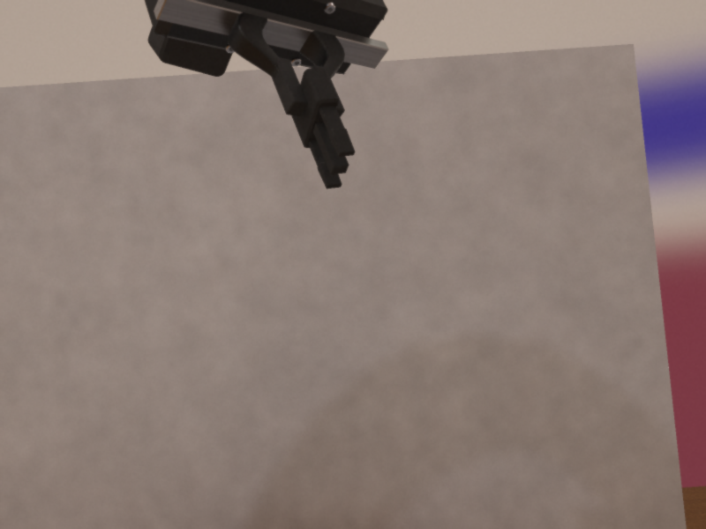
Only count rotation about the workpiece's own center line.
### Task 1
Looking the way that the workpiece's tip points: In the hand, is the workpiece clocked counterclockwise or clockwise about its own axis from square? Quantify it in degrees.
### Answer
Clockwise, 16.7 degrees
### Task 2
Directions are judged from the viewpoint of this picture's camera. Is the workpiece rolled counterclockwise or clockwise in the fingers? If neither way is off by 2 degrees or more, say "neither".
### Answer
Counterclockwise
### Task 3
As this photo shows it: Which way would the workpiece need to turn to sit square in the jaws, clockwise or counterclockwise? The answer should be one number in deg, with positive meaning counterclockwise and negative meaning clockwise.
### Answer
-16.7
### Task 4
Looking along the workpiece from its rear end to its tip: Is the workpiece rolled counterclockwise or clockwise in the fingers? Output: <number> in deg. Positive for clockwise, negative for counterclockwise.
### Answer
16.7
